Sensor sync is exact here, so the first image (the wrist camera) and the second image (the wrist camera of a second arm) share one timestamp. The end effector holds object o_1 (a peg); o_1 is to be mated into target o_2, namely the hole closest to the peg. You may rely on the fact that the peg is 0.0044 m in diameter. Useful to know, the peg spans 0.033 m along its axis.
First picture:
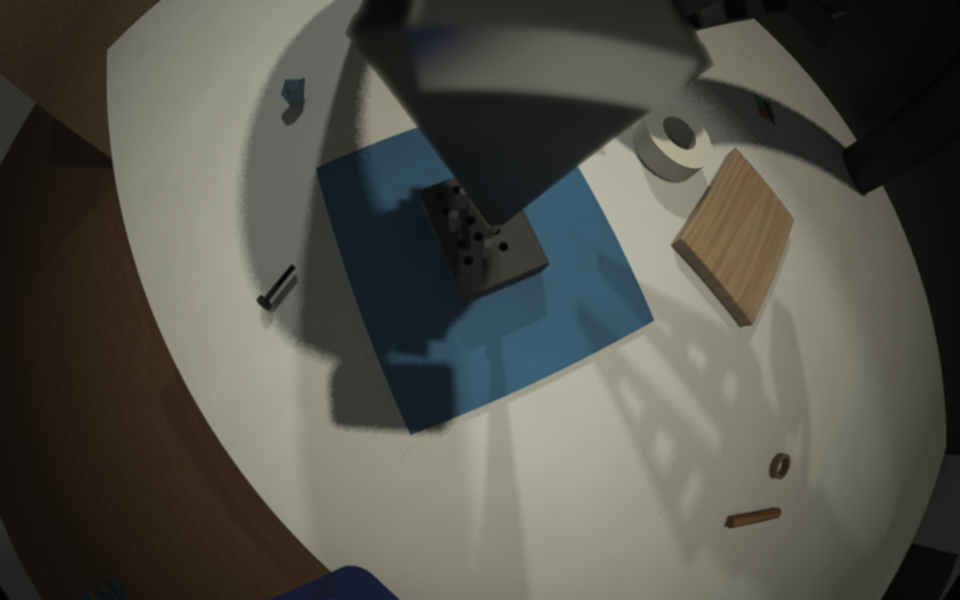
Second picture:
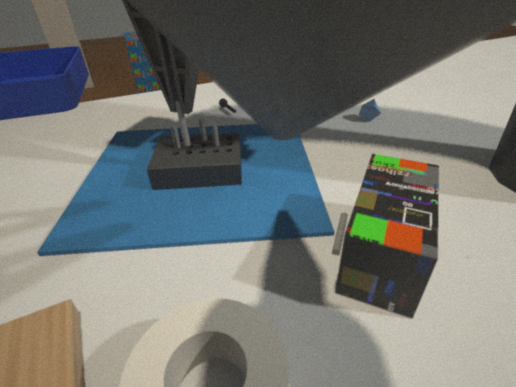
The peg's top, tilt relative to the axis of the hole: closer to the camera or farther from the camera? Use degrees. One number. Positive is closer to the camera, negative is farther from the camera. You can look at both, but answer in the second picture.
-1
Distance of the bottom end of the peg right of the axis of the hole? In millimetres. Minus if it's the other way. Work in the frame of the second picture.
-0.1
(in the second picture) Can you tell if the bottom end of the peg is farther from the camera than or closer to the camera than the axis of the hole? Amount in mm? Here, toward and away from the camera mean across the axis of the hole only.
2.1 mm farther
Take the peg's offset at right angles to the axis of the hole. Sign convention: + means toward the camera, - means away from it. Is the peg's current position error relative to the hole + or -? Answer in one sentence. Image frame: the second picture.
The error is -.
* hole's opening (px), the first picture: (495, 230)
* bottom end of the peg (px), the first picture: (493, 228)
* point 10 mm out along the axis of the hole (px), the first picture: (497, 222)
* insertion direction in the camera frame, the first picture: [-0.05, 0.18, 0.98]
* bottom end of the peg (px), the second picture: (187, 144)
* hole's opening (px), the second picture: (189, 152)
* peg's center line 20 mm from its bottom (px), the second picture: (181, 118)
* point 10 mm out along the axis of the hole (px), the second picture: (186, 140)
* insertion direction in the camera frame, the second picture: [0.02, 0.81, 0.58]
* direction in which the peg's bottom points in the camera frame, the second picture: [0.06, 0.82, 0.57]
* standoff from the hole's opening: 5.3 mm
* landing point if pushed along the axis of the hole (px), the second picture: (188, 151)
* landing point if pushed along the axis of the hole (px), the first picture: (492, 232)
